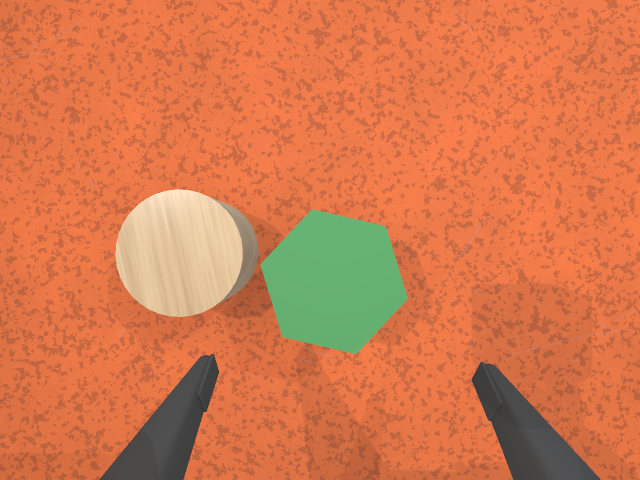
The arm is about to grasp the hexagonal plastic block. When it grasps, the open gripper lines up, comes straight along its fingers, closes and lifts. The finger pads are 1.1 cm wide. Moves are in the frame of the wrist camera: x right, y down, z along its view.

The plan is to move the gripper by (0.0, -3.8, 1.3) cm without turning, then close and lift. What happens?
It's held firmly, and lifts cleanly.

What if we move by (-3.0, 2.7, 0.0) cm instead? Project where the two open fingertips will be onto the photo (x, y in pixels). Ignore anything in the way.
(133, 440) and (391, 447)
